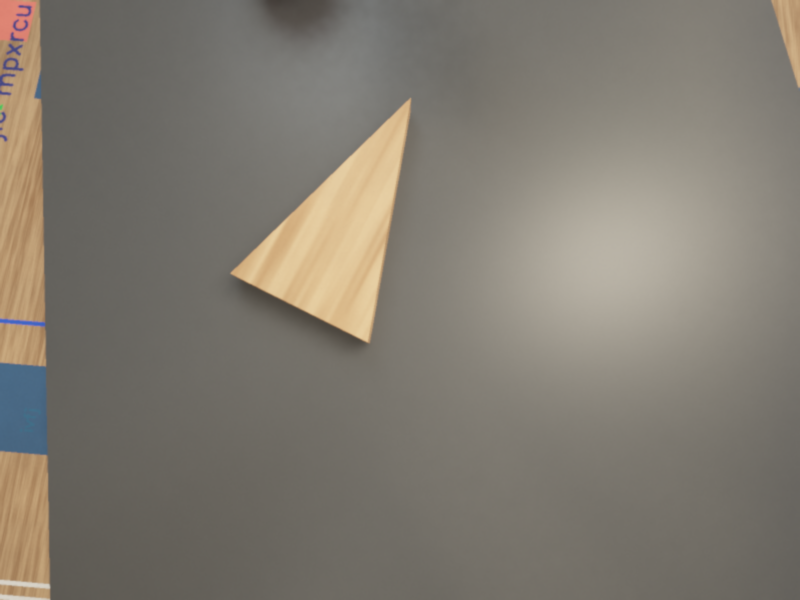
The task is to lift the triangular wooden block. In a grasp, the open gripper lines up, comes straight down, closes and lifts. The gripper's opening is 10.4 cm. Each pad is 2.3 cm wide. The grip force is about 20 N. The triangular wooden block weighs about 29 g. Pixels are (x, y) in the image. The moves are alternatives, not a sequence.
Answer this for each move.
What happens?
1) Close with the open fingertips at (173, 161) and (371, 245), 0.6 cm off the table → A finger hits the triangular wooden block on the way in.
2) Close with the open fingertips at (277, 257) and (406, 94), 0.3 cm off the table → A finger hits the triangular wooden block on the way in.
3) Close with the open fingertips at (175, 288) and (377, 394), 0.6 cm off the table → The fingers miss it, and close on air.
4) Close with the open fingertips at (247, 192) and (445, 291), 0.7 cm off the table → It's held firmly, and lifts cleanly.
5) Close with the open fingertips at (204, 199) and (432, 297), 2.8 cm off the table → The fingers miss it, and close on air.
